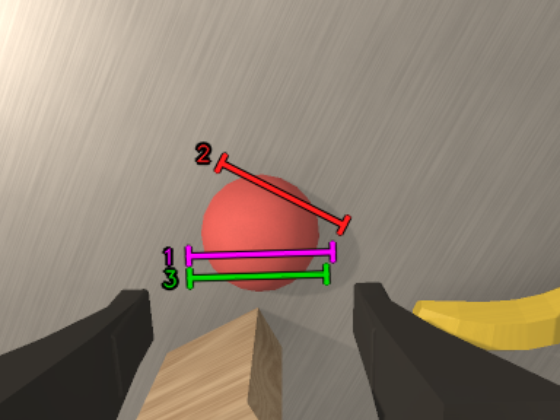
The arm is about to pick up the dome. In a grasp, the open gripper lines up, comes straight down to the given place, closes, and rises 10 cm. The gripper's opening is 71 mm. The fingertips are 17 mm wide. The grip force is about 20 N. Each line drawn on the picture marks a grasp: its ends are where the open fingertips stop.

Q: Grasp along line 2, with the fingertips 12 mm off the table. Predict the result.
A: It slips out of the fingers as they lift.
